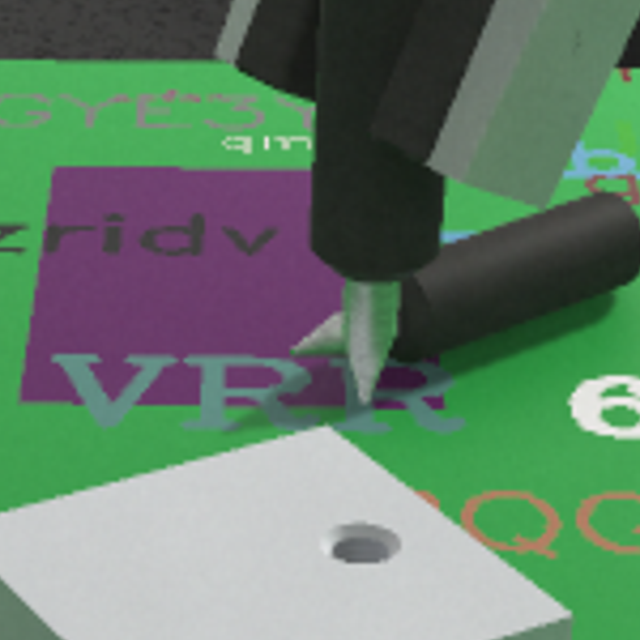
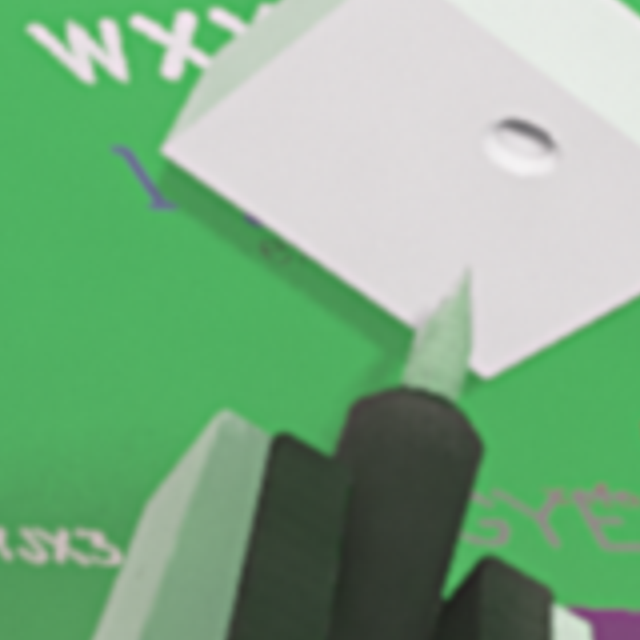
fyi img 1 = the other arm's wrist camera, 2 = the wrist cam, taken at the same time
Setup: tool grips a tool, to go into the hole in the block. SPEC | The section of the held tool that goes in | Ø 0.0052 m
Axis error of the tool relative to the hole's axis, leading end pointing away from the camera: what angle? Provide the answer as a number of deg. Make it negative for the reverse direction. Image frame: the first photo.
3
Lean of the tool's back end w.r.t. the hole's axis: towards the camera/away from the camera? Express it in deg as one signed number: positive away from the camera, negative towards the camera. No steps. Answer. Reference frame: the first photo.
-3
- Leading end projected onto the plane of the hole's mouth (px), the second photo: (515, 141)
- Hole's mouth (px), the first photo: (361, 543)
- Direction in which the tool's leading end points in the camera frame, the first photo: [-0.01, 0.78, 0.63]
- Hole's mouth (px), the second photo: (521, 146)
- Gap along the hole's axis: 15 mm
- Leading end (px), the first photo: (364, 401)
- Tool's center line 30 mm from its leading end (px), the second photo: (368, 580)
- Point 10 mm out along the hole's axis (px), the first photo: (365, 454)
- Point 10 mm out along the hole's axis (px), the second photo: (491, 227)
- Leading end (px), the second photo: (468, 268)
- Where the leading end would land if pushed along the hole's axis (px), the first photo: (357, 539)
